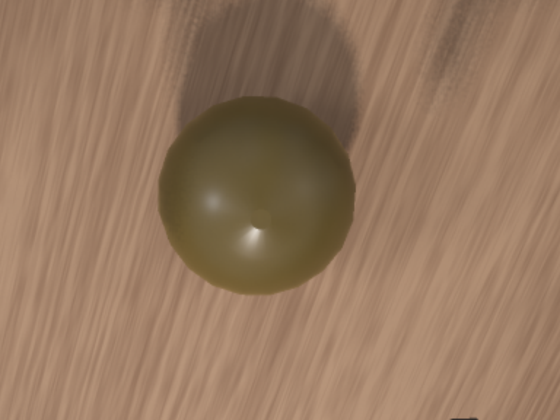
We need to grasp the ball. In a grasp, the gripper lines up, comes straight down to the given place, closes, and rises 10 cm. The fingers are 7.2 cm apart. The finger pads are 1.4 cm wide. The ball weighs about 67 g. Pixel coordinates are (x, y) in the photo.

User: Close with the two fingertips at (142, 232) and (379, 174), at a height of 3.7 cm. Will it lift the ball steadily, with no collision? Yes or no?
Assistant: Yes
